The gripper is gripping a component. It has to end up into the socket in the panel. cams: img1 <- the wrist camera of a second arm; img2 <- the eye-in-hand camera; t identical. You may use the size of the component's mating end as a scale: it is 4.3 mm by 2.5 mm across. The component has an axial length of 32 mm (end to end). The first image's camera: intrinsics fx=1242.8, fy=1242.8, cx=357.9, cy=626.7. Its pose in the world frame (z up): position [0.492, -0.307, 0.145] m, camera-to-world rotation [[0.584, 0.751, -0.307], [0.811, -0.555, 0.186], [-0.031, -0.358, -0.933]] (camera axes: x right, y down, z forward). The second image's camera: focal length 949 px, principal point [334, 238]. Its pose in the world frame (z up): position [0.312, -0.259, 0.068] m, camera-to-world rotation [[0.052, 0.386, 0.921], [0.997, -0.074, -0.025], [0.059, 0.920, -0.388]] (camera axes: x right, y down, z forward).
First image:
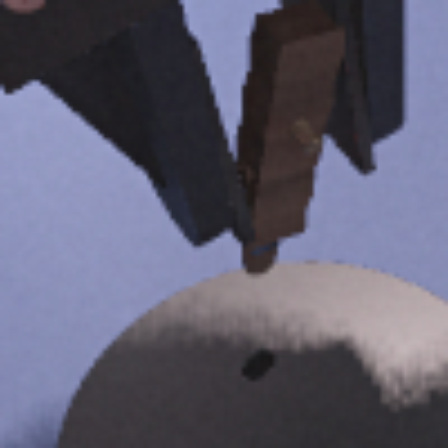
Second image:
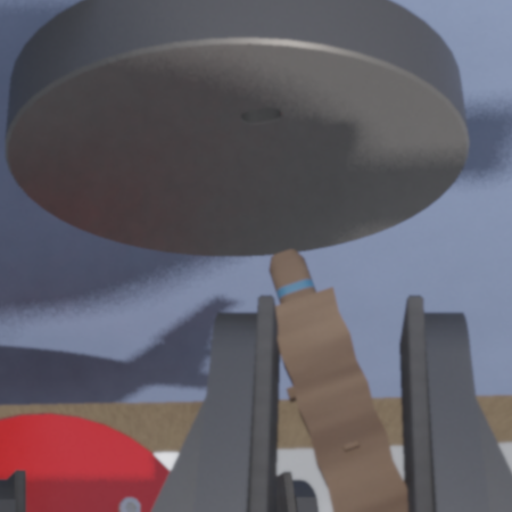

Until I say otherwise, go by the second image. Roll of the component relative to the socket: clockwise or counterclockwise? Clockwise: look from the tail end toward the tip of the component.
clockwise
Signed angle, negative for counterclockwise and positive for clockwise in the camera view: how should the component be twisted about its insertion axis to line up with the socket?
-15°
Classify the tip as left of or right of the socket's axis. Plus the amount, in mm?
2 mm right
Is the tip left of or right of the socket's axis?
right
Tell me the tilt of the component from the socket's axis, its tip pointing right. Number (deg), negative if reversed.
-16
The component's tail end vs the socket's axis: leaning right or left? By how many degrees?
16 degrees right
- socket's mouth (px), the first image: [259, 364]
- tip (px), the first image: [257, 269]
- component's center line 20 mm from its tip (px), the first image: [282, 124]
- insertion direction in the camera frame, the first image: [0.03, 0.36, 0.93]
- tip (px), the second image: [283, 254]
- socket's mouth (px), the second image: [261, 116]
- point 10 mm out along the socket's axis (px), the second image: [263, 190]
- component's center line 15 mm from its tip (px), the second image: [325, 377]
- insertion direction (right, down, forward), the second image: [-0.06, -0.92, 0.39]
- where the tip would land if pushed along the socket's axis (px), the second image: [277, 115]
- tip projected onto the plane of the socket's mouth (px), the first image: [272, 357]
